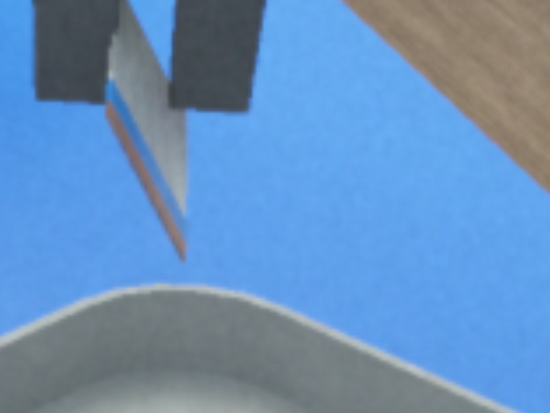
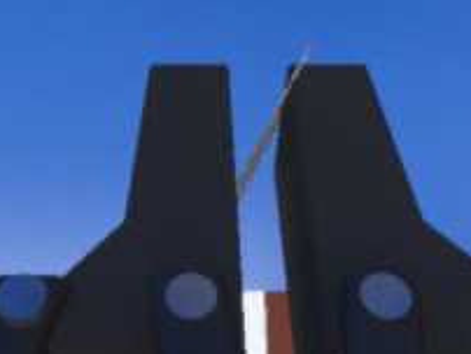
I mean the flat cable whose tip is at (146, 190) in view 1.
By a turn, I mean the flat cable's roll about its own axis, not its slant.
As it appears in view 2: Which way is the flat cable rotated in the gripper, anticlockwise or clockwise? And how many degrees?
Clockwise, 28°
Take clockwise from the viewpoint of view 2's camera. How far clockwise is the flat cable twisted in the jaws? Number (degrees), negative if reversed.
28
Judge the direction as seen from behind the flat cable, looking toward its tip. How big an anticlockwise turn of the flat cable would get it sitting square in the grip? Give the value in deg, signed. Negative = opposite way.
28
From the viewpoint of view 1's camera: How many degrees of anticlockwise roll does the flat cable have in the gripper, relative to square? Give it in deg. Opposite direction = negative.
28
